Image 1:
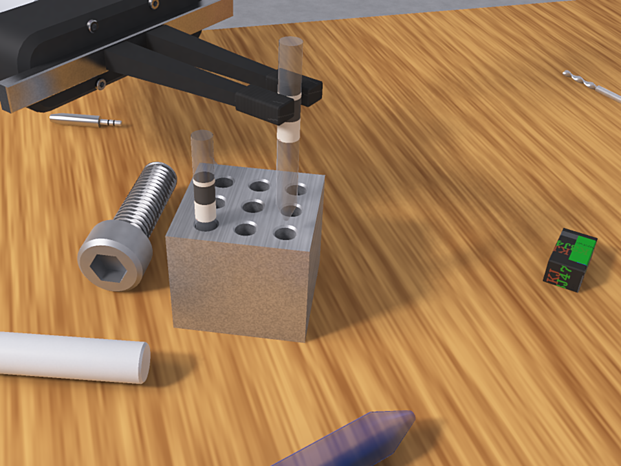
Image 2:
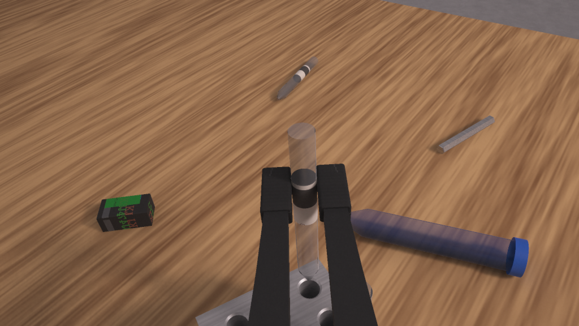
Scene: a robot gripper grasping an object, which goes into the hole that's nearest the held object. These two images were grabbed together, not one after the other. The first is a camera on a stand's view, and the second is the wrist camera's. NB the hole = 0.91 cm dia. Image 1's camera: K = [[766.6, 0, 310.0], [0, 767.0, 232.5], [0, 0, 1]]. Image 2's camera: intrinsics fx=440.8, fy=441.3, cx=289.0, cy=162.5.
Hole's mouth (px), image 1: x=285, y=232
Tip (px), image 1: x=286, y=219
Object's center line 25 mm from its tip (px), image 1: x=287, y=167
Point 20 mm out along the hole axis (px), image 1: x=286, y=192
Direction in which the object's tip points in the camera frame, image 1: [-0.04, 0.80, 0.59]
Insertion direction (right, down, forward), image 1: [-0.04, 0.80, 0.59]
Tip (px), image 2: x=308, y=278
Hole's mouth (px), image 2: x=309, y=287
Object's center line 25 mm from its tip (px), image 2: x=306, y=240
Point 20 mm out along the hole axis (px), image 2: x=307, y=259
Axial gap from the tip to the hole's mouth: 7 mm
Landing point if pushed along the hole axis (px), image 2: x=309, y=287
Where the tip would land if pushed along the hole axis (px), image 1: x=285, y=232
